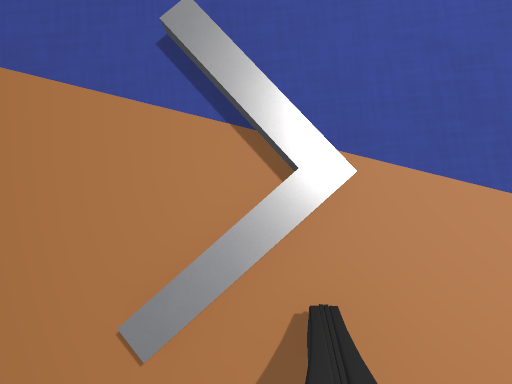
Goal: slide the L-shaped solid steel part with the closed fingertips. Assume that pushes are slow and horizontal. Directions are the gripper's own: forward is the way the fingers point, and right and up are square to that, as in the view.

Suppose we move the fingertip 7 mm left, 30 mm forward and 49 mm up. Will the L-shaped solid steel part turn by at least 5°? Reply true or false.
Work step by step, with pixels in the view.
The push goes from (321, 320) to (300, 173).
In the view, it goes mostly up.
The center of mass is at (241, 171).
The push's line passes right of the center of mass.
Pushing up, right of the center of mass, turns it counterclockwise.
Answer: true
